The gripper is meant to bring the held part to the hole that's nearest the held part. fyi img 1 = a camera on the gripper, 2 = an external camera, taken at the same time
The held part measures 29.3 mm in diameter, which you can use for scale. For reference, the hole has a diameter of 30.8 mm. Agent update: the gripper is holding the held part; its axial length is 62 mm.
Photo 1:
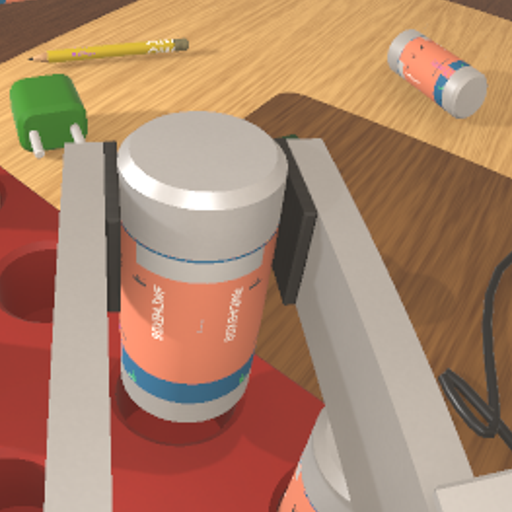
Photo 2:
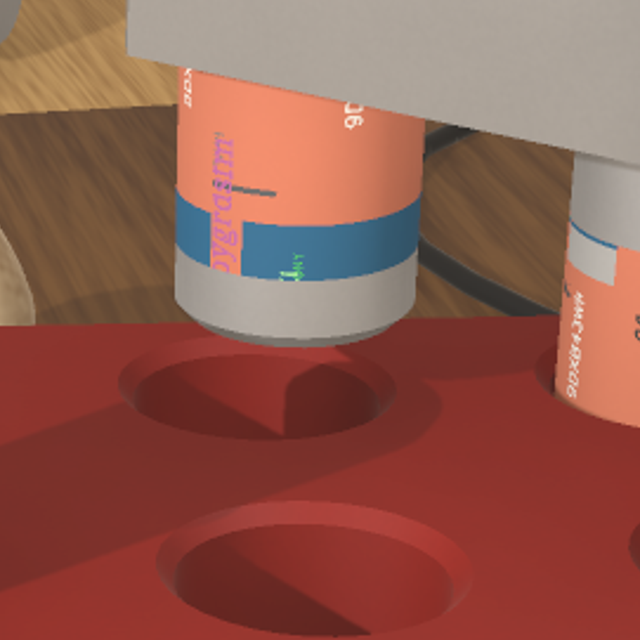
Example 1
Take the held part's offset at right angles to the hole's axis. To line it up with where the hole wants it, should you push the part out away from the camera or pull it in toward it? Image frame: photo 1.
Push out
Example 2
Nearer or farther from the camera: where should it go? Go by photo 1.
farther
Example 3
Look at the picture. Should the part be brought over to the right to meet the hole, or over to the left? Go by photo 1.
left
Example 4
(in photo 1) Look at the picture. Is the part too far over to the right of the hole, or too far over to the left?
right
